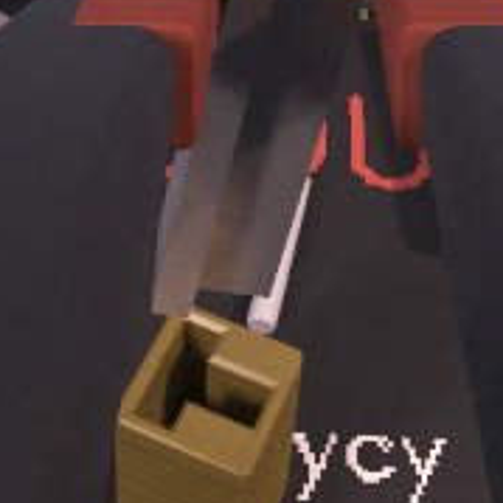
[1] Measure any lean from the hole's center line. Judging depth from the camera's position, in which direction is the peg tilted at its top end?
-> Away from the camera's position
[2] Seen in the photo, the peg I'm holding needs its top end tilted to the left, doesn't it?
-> Yes
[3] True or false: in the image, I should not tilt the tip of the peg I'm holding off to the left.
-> True
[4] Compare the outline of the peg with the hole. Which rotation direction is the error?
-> Counterclockwise
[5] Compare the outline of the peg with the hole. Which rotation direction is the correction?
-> Clockwise
